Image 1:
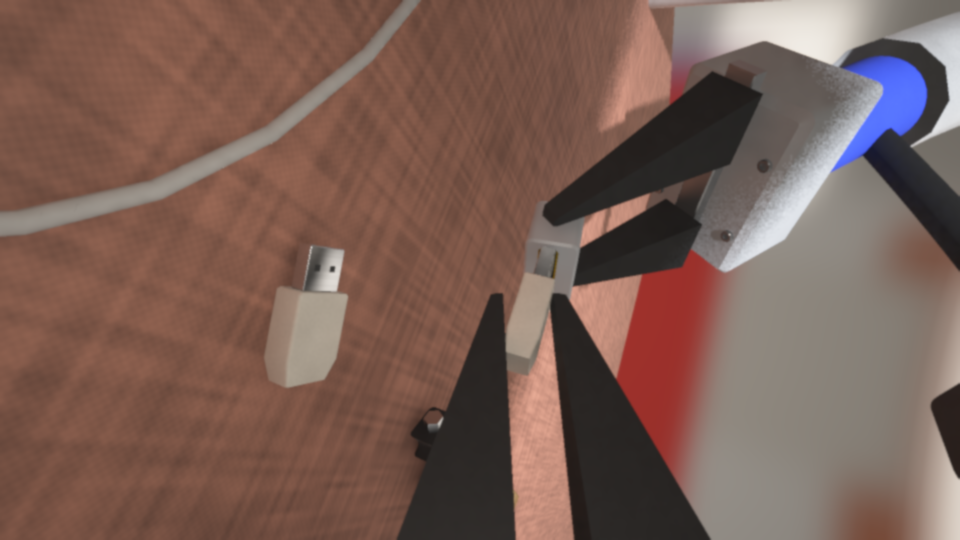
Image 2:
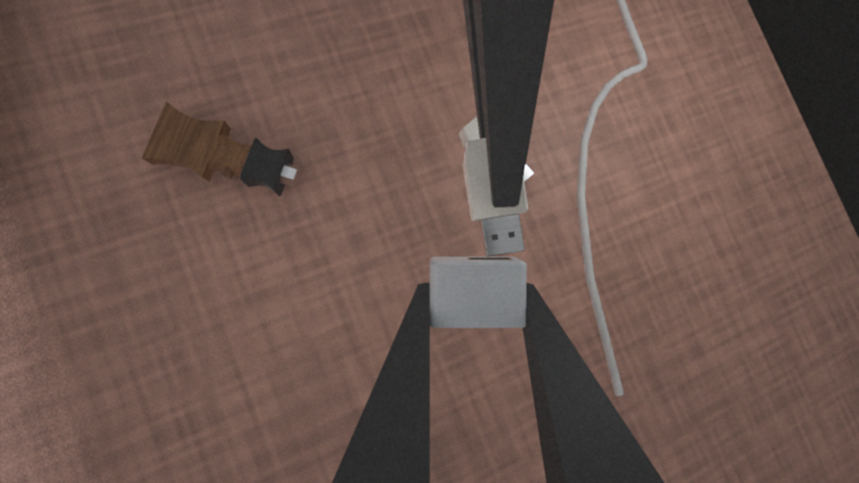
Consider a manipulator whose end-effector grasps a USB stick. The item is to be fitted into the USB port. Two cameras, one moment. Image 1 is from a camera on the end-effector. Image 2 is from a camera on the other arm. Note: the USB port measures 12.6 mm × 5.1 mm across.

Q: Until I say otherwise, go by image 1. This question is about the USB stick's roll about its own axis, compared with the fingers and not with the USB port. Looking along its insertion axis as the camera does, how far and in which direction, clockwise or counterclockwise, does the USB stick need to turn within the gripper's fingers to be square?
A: It needs to turn 3° clockwise in the fingers.
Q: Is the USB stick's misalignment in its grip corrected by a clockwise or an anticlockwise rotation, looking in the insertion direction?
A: Clockwise
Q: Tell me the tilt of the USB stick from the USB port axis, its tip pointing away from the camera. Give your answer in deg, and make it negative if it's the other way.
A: -9
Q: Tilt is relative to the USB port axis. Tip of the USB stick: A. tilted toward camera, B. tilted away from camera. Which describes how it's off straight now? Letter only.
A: A
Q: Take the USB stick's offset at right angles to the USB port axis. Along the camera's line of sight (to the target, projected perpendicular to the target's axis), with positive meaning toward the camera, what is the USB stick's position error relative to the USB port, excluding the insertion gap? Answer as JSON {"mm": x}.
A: {"mm": 5}
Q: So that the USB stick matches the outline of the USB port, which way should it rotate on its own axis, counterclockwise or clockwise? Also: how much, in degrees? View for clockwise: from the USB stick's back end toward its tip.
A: 2° counterclockwise
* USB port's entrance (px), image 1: x=546, y=264
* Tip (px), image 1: x=547, y=258
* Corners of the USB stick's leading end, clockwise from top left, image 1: x=541, y=245, x=556, y=248, x=552, y=270, x=539, y=266
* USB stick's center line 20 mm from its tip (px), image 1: x=531, y=312
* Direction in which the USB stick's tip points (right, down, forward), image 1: [0.31, -0.81, 0.50]
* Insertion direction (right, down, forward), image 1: [0.25, -0.73, 0.64]
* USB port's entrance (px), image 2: x=490, y=258
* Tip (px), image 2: x=504, y=253
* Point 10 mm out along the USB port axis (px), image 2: x=490, y=227
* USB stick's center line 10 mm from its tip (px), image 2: x=500, y=222
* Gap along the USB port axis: 2 mm
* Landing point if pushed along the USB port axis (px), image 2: x=504, y=258
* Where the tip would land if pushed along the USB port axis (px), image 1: x=548, y=254
